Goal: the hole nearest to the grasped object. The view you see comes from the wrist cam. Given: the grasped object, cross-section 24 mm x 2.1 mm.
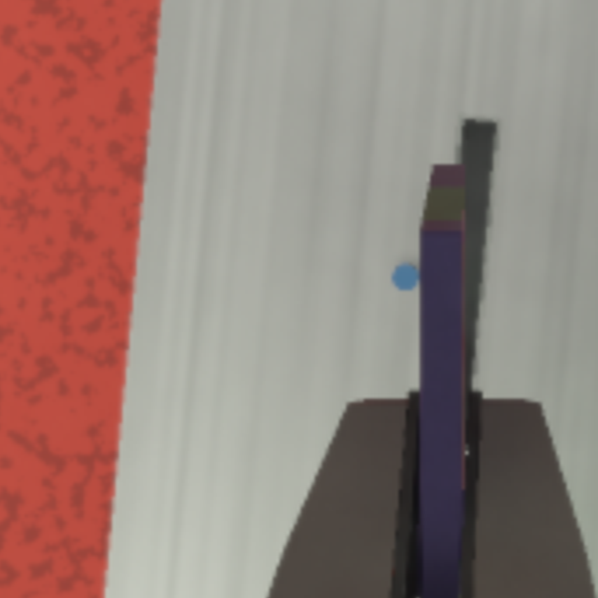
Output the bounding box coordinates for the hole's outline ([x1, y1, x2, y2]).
[432, 119, 496, 445]
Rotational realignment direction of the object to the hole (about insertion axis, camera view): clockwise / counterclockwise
clockwise
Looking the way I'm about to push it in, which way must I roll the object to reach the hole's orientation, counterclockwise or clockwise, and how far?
Clockwise, 5.3°.
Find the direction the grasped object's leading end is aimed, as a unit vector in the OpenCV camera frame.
[-0.04, 0.04, 1.00]
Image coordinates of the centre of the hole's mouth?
(464, 282)
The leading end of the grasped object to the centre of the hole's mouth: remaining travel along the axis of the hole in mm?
Unclear when looking along the axis: probably 18 to 35 mm. A side view would settle it.
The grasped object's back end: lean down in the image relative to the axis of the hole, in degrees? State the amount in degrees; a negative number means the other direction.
-1.7
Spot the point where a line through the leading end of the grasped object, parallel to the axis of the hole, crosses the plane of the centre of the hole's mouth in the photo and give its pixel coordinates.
(464, 280)
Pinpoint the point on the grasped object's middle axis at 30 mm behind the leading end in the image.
(441, 475)
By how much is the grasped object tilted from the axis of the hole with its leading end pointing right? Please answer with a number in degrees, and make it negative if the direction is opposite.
-2.1
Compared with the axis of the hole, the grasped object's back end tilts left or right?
Right
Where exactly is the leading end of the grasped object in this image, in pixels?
(448, 354)
